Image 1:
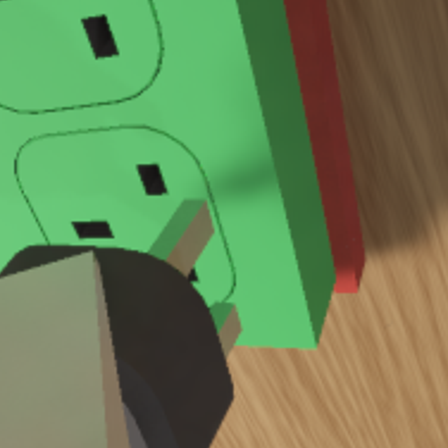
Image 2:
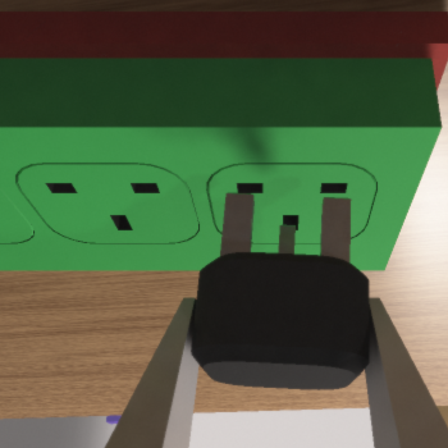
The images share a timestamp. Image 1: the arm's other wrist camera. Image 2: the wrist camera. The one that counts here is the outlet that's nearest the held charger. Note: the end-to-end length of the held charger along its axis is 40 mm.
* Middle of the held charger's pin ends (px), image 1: (167, 263)
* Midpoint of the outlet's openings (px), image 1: (125, 228)
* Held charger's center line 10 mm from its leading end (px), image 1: (143, 300)
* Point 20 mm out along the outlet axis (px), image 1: (87, 299)
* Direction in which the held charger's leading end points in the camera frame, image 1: [0.47, -0.69, 0.55]
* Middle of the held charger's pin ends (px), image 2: (288, 217)
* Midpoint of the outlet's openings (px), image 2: (291, 208)
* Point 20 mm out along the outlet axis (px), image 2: (291, 272)
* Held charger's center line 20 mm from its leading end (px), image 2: (283, 294)
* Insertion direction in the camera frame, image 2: [0.00, -0.92, 0.39]
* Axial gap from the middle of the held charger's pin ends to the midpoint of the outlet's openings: 12 mm
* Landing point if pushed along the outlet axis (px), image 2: (287, 178)
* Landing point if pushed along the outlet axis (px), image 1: (187, 221)

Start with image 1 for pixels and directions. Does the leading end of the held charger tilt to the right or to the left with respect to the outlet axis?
Right

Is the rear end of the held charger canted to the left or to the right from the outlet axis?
Left

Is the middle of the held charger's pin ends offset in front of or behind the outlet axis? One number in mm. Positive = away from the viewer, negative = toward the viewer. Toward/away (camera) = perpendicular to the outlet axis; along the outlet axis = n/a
-9

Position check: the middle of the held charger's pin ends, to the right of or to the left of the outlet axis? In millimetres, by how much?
10 mm right

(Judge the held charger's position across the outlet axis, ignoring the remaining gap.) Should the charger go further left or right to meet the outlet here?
left

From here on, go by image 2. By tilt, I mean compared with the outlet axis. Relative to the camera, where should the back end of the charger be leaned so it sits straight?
Toward the camera

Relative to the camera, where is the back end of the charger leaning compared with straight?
Away from the camera
